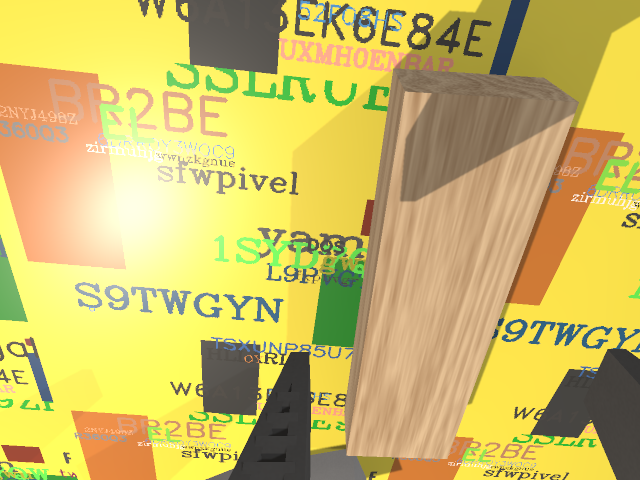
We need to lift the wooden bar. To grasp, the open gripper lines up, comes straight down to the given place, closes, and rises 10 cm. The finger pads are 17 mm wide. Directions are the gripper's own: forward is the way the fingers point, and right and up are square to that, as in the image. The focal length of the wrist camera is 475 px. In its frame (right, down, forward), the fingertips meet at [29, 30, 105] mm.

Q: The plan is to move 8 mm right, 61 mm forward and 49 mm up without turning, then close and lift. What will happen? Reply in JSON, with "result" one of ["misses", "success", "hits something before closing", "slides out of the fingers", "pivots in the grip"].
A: {"result": "success"}

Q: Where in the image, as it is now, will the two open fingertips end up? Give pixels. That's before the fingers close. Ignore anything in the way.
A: [339, 78] and [572, 75]

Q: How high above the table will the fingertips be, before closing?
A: 6 mm
